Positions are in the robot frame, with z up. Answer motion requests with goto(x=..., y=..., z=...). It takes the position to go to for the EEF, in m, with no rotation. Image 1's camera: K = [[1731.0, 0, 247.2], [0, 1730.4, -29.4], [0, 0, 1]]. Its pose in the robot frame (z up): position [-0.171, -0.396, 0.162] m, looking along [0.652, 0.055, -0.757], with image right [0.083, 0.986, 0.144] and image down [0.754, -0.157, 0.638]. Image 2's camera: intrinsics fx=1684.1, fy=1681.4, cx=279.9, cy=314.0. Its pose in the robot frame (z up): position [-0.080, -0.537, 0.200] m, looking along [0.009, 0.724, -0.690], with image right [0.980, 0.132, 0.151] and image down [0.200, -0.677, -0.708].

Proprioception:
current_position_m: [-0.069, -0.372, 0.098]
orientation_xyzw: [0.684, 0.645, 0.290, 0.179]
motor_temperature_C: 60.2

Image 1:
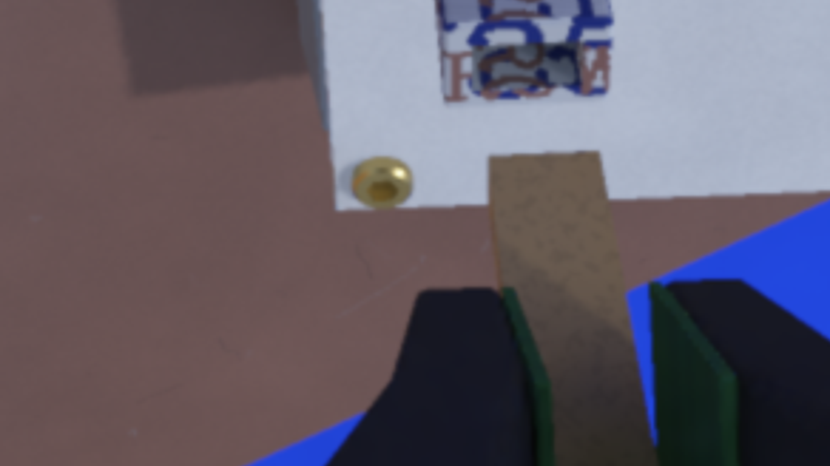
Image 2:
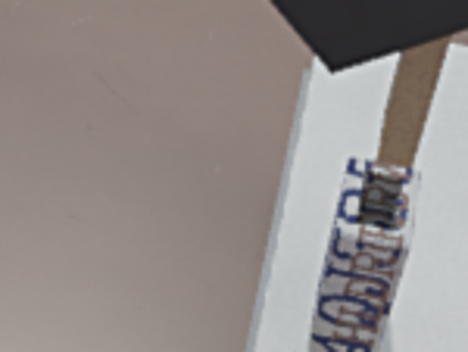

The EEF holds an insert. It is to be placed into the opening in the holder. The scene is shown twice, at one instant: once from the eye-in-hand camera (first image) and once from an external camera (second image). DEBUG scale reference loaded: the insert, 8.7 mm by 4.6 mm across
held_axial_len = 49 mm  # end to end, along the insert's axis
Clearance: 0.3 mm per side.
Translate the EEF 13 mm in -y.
goto(x=-0.069, y=-0.385, z=0.098)

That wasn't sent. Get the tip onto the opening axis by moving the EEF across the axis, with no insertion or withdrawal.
goto(x=-0.069, y=-0.372, z=0.098)
